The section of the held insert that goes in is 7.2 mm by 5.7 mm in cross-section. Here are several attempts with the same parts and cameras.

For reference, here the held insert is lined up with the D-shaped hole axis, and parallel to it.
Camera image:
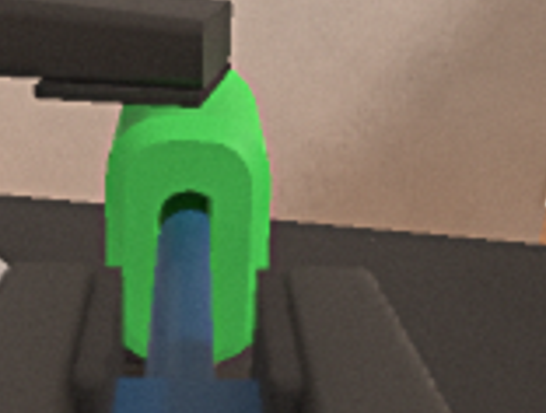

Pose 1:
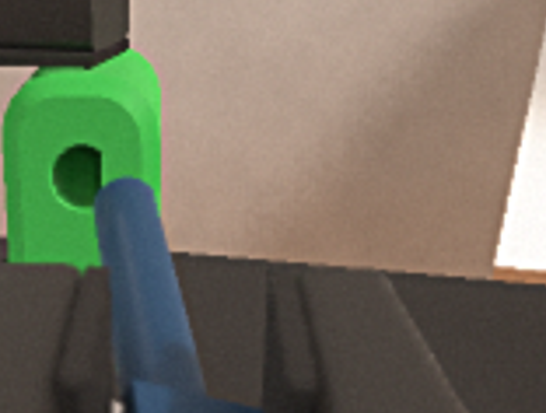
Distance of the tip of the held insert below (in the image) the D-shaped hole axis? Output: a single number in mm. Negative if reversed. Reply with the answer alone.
-0.1
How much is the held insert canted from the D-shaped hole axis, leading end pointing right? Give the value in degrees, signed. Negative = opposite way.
-6
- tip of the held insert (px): (126, 207)
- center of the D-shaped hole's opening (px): (83, 178)

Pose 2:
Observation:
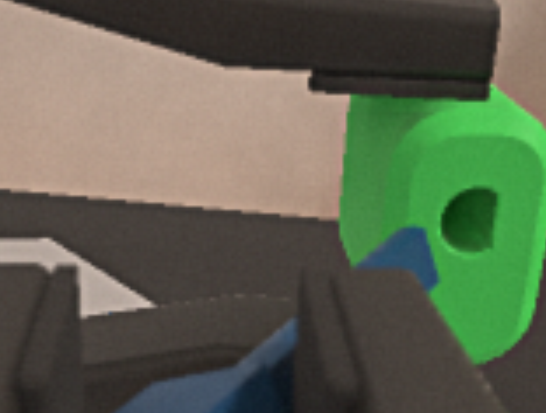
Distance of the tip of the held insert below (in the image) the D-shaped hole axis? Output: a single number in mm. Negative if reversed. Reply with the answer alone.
+2.0
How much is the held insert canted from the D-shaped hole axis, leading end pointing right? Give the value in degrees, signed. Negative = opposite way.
+29
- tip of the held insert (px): (415, 258)
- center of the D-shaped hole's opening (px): (474, 221)

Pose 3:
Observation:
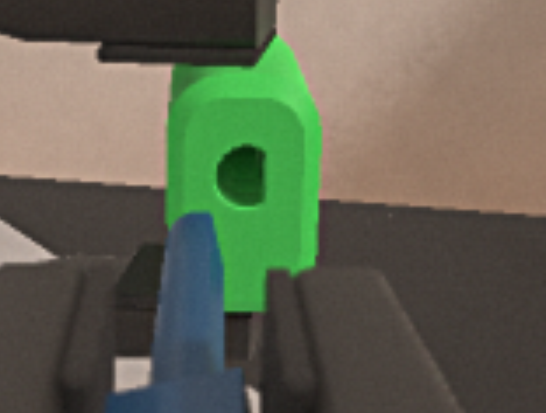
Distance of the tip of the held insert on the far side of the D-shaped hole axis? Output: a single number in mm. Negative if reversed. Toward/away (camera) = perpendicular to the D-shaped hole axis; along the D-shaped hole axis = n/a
+2.0
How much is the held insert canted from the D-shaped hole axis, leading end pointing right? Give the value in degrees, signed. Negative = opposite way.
+1
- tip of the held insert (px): (199, 242)
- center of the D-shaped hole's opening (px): (246, 177)
